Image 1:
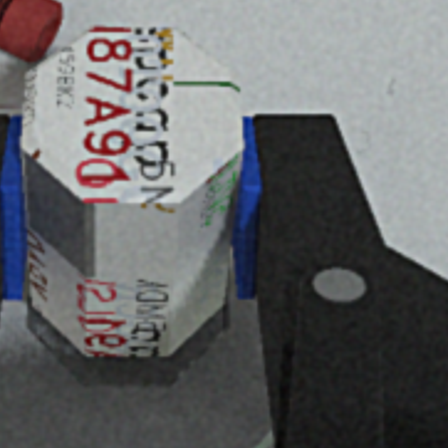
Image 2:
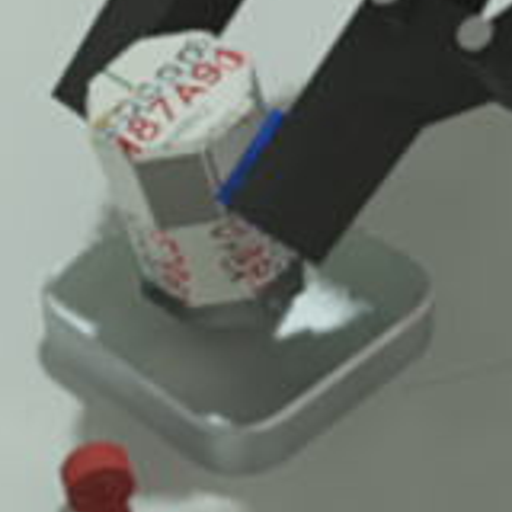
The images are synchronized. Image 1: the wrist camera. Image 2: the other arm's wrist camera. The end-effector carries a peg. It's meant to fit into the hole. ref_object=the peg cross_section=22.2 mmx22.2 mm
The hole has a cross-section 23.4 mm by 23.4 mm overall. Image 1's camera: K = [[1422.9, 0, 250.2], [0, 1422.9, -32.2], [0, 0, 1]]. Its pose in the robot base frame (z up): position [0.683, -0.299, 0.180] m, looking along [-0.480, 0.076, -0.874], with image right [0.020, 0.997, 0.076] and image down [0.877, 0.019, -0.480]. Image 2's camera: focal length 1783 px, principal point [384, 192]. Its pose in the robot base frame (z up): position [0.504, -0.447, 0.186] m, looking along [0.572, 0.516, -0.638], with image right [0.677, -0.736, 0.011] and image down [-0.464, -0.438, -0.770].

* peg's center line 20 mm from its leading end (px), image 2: [192, 157]
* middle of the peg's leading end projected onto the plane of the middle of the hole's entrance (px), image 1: [128, 285]
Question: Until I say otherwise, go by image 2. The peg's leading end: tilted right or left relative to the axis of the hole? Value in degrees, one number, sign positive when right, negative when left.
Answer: 11
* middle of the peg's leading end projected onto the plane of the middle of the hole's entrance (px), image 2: [225, 268]
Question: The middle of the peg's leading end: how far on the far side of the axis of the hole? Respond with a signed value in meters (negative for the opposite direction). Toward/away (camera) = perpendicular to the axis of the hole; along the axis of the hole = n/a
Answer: 0.000
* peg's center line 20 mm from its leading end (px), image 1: [131, 180]
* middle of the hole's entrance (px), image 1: [129, 285]
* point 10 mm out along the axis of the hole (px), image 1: [129, 260]
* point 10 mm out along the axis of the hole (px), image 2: [221, 216]
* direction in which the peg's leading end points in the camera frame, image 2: [0.15, 0.64, 0.75]
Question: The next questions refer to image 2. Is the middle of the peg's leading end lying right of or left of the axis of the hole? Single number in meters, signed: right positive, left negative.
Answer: 0.000
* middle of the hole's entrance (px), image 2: [225, 268]
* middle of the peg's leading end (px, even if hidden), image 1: [128, 275]
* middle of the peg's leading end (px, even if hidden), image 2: [224, 247]
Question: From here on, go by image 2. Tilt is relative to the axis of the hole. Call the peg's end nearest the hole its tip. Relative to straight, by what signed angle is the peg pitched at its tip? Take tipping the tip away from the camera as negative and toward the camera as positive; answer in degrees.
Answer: -9°
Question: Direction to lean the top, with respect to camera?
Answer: Away from the camera.
